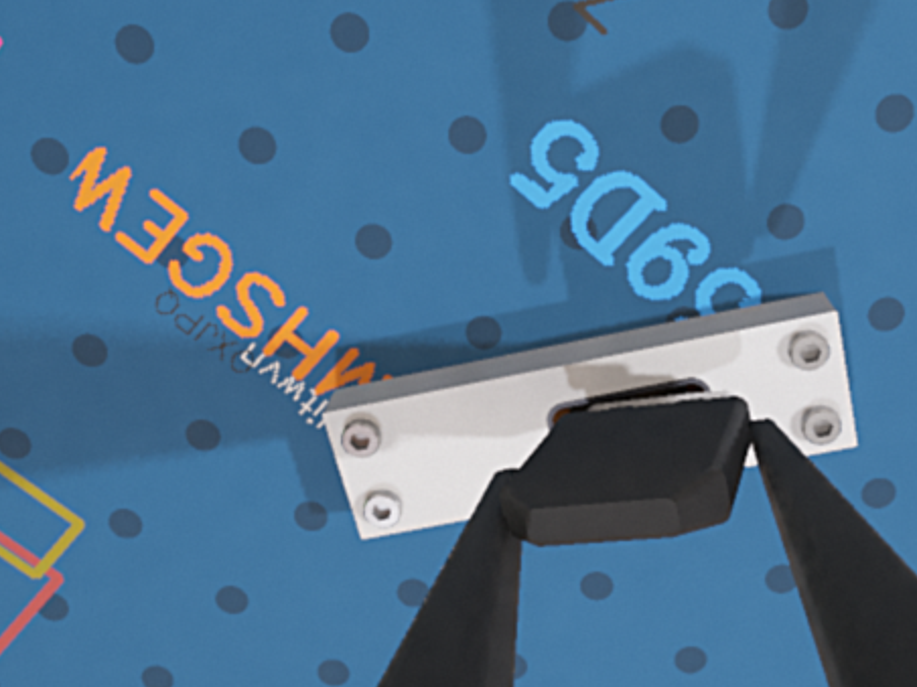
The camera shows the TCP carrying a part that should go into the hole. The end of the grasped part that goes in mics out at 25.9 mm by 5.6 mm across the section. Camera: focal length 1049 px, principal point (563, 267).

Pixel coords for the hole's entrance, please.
(629, 411)
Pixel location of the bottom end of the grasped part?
(661, 413)
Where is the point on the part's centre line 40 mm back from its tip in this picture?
(604, 516)
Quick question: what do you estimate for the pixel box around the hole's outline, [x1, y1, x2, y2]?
[549, 380, 709, 441]
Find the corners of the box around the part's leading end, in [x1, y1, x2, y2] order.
[583, 388, 743, 437]
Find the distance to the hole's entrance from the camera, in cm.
17.9 cm
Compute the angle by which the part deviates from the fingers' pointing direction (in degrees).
16.0°
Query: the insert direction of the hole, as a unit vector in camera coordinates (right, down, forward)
[0.01, -0.30, 0.95]
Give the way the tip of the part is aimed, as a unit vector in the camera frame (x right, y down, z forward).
[0.27, -0.20, 0.94]
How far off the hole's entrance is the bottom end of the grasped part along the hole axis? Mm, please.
5.3 mm
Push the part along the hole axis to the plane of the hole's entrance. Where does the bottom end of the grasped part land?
(659, 399)
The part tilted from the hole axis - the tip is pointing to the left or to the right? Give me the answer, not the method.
Right
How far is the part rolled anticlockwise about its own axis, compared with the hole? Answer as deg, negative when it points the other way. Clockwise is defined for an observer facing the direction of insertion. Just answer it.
+0.2
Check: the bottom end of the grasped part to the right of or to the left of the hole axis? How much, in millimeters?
Right, 5.3 mm
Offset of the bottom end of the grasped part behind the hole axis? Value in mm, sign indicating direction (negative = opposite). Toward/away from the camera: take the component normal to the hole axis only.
-1.4
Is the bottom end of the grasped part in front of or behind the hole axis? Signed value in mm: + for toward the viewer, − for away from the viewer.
+1.4
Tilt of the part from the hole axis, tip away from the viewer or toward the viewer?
Away
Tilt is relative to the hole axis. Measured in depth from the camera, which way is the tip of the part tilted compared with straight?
Away from the camera
